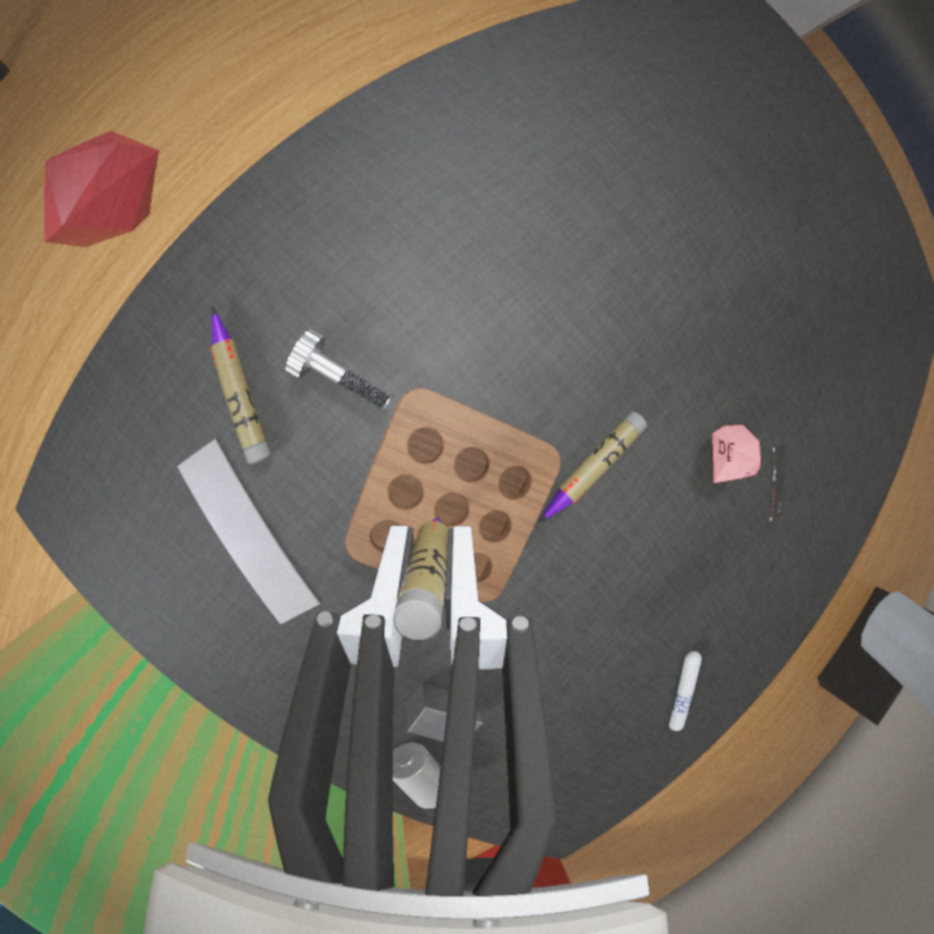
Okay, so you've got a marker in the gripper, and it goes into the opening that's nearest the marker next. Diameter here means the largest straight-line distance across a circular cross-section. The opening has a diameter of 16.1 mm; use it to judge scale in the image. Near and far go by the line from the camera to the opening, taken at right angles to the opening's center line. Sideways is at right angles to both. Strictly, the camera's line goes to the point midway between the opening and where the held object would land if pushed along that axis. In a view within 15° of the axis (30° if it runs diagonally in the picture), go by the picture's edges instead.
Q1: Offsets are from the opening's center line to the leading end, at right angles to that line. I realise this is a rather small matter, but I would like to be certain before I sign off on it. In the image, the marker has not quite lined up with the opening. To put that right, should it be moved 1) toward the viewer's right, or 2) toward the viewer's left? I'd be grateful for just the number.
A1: 1
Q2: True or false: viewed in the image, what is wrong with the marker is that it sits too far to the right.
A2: False
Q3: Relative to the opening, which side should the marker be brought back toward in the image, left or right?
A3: Right
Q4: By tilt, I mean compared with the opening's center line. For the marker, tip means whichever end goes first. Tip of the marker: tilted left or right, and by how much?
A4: Right by 11°
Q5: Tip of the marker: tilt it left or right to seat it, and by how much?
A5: Left by 11°
